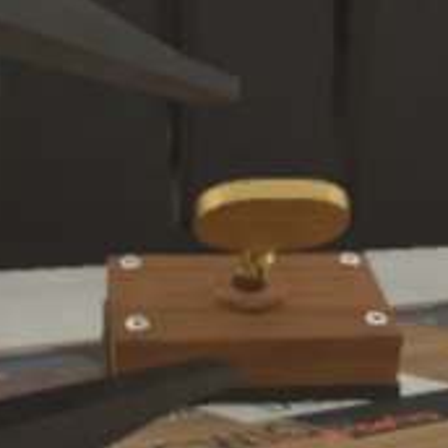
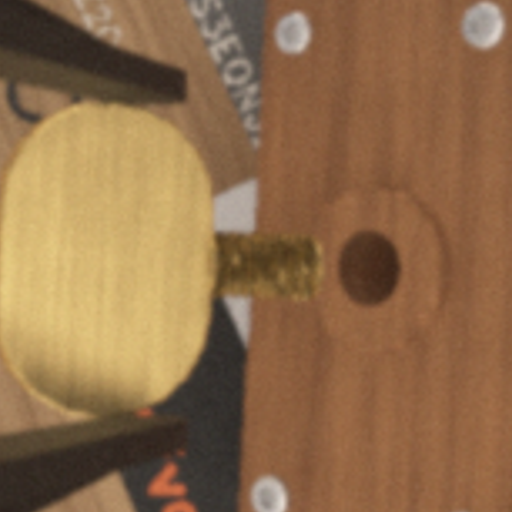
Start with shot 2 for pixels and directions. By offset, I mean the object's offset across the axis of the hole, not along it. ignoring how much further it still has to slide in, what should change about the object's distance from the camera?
make it closer
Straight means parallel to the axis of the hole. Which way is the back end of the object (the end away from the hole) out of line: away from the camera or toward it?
Away from the camera
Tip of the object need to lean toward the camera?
No
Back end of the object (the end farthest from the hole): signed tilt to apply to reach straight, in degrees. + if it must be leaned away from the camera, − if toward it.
-32°
